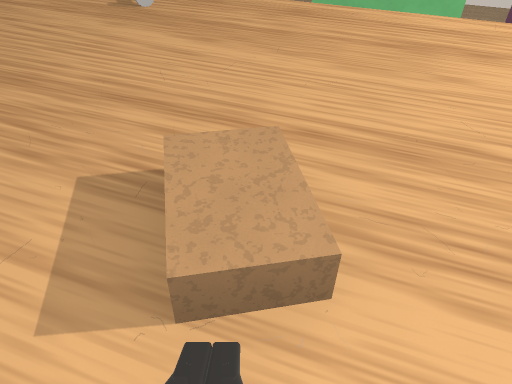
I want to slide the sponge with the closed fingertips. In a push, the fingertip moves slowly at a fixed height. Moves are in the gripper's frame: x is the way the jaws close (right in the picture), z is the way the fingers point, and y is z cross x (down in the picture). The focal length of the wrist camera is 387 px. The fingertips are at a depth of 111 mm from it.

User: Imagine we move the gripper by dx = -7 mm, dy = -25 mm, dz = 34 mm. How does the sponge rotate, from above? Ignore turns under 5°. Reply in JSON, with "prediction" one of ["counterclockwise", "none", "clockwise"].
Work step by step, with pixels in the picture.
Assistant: The push goes from (212, 370) to (201, 258).
In the picture, it goes mostly up.
The center of mass is at (236, 206). Projected to the push's height, it's at (236, 200).
The push's line passes left of the center of mass.
Pushing up, left of the center of mass, turns it clockwise.
Answer: {"prediction": "clockwise"}

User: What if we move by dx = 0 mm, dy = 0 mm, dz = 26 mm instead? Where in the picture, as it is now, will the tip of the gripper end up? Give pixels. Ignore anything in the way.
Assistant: (219, 333)

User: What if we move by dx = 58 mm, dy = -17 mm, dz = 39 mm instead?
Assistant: (371, 276)

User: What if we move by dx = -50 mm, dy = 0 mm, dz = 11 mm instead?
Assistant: (54, 351)
